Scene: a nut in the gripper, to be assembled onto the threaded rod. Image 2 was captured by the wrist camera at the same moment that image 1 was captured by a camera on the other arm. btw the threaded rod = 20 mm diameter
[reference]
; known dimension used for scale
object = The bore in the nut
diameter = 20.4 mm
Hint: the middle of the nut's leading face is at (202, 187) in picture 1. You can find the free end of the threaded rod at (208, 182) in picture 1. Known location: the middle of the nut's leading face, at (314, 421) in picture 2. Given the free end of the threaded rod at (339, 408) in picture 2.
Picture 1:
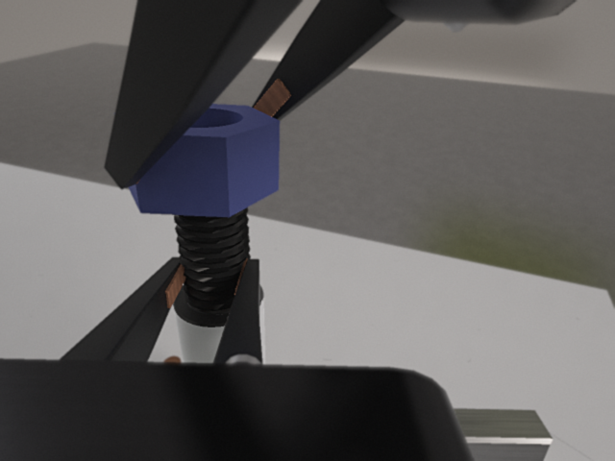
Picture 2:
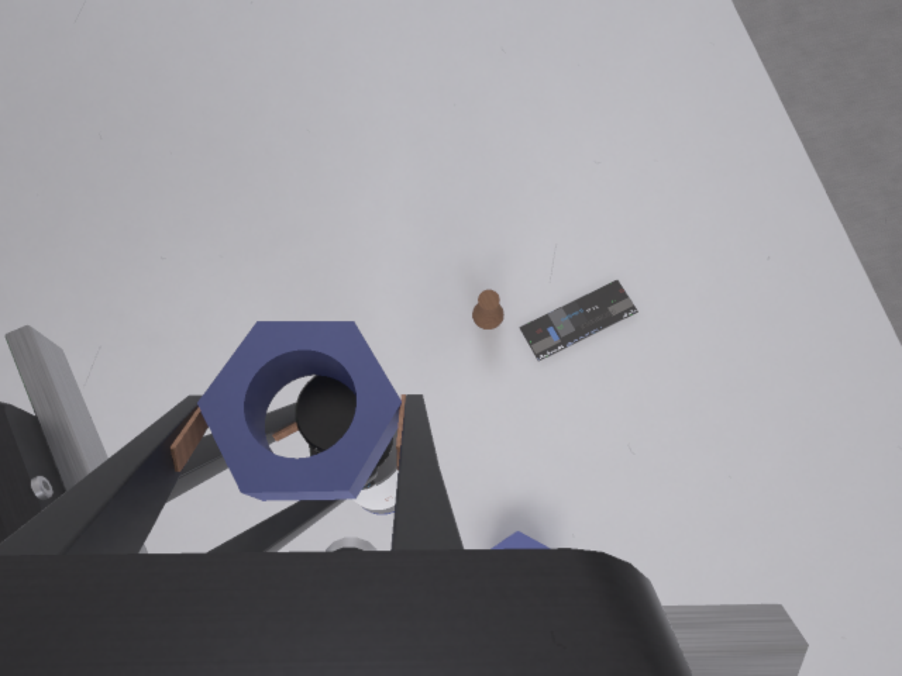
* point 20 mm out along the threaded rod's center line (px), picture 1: (200, 102)
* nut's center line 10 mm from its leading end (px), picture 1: (199, 147)
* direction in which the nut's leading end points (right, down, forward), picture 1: [-0.05, 0.88, 0.46]
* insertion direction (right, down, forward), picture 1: [-0.03, 0.87, 0.49]
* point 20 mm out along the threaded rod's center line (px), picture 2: (324, 383)
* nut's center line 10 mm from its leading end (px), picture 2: (306, 410)
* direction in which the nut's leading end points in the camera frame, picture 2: [-0.07, 0.34, 0.94]
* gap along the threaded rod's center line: 0.9 mm
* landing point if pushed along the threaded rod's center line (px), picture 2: (314, 422)
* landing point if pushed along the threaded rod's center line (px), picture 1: (203, 191)

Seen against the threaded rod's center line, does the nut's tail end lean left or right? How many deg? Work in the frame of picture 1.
1° right

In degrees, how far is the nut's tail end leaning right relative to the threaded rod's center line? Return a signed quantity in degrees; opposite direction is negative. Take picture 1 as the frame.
1

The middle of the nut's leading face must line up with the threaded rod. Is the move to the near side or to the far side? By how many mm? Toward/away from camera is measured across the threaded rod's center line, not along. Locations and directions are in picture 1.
5.7 mm to the far side

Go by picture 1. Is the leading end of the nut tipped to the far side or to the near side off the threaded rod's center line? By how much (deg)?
1° to the near side

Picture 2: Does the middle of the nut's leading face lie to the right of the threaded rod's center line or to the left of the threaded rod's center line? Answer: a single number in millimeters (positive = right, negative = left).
-5.0

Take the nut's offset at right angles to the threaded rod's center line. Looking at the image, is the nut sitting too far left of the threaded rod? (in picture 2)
Yes
